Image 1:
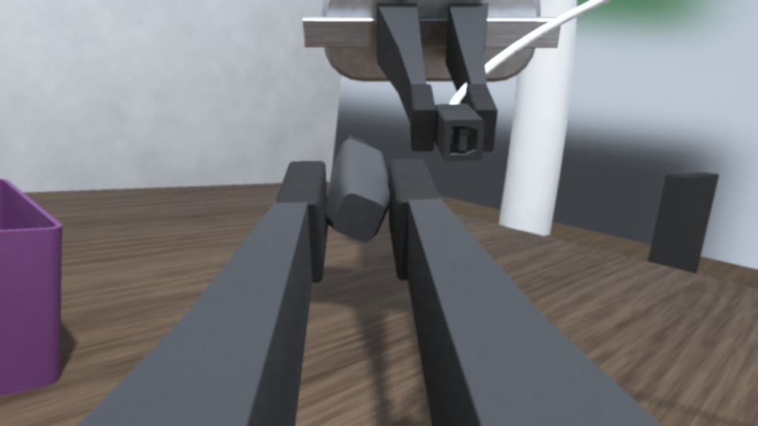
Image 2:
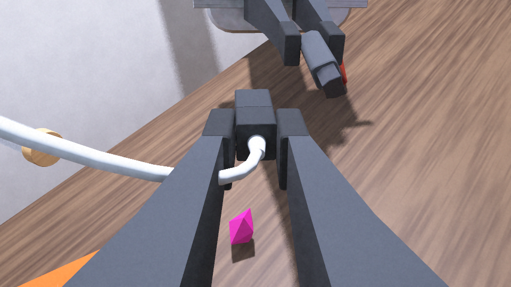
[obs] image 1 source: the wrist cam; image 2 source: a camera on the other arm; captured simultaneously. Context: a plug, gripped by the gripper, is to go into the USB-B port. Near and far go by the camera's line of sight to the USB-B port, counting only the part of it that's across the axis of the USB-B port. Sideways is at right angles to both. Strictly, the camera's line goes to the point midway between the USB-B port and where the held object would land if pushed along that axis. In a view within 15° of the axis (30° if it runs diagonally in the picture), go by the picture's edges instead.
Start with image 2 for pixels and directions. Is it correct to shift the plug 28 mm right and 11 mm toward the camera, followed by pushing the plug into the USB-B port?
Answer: No. That move goes the wrong way. Swing the plug's tail end 2.9° away from the camera, pivoting on its tip. Turn it 23.9° counterclockwise, as seen from its tail end. Shift the plug 28 mm left and 11 mm toward the camera. Then slide it straight in.
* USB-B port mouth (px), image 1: [463, 140]
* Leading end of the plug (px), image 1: [357, 153]
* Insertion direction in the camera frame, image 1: [-0.04, -0.36, 0.93]
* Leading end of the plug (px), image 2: [334, 89]
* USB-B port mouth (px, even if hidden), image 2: [251, 106]
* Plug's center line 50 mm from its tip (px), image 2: [309, 42]
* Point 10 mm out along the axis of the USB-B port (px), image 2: [250, 93]
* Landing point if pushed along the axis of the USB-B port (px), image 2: [343, 103]
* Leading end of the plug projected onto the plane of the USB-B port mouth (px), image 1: [356, 141]

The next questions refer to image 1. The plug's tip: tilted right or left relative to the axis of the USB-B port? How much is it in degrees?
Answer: Left, 1.1°
